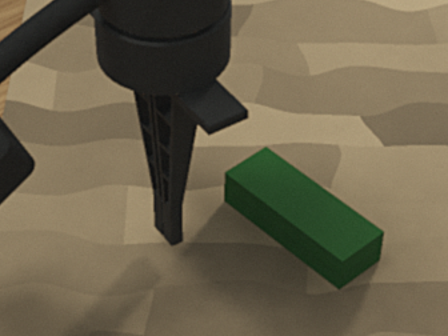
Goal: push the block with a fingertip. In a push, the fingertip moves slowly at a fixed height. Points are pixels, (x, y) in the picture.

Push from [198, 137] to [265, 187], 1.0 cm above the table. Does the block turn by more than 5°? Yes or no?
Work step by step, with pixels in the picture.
In the picture, it goes mostly right.
The center of mass is at [301, 215].
The push's line passes through the center of mass.
Pushing right, through the center of mass, slides it with almost no turn.
Answer: No
